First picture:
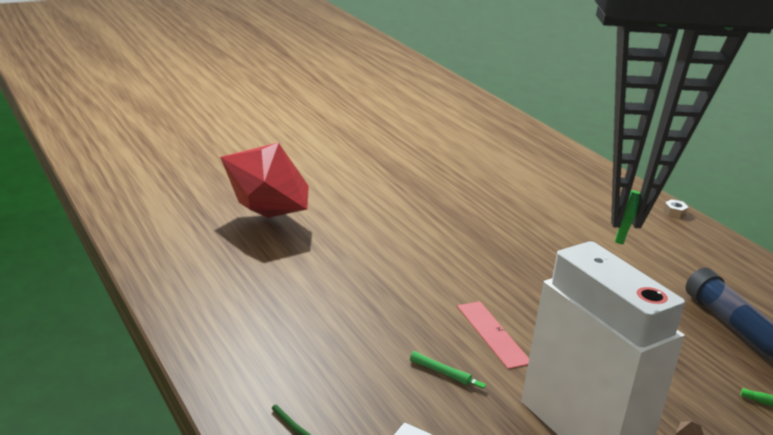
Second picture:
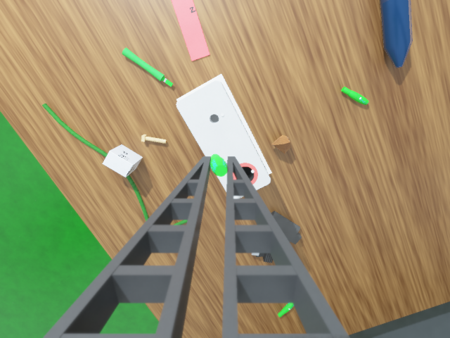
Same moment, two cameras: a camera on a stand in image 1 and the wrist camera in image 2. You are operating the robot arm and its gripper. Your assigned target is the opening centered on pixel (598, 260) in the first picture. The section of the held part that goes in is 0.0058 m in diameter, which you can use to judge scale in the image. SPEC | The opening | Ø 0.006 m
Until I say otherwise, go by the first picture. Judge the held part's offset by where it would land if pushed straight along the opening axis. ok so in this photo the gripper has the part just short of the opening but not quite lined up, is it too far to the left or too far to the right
too far to the right
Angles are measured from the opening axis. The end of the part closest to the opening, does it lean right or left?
It leans left.
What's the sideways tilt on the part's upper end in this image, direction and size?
Right, 4.6°
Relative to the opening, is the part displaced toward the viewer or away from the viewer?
Toward the viewer
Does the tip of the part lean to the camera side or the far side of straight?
It leans to the camera side, by 9.5°.
